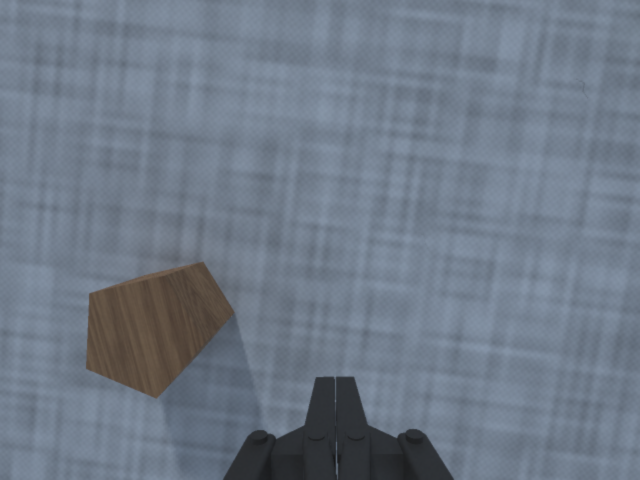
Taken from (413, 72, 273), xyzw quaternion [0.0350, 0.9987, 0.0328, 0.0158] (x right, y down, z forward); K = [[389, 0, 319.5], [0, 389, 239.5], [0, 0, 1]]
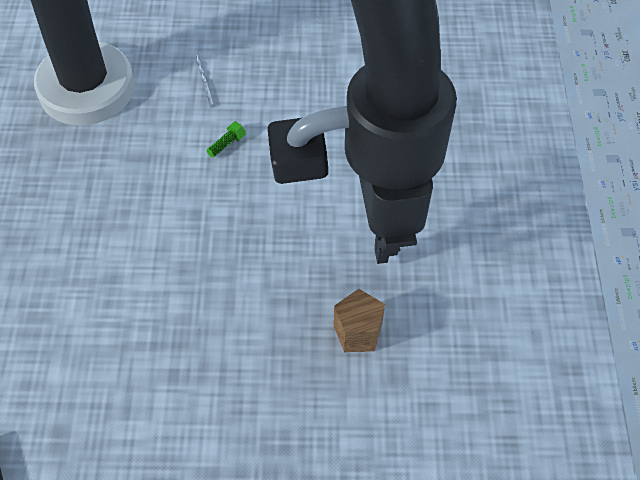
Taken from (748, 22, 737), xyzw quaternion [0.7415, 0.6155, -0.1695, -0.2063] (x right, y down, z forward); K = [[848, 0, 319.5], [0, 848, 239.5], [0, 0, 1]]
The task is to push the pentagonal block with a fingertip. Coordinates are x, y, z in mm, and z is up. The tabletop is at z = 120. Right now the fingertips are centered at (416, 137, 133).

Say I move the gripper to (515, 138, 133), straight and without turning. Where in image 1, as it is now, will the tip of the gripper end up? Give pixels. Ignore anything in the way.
(76, 405)

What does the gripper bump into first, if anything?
Nothing

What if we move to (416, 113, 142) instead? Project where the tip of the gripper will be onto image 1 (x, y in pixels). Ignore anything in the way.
(330, 333)

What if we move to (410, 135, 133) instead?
(351, 383)
